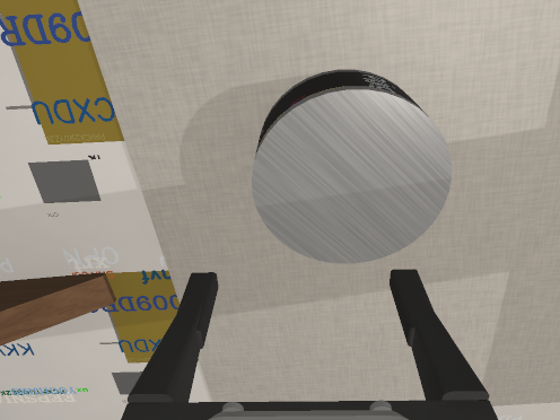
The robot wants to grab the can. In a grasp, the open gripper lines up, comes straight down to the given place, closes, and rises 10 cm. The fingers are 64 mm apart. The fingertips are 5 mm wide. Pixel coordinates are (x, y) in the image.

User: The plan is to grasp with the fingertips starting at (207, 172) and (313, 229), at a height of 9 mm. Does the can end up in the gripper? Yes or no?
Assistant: No
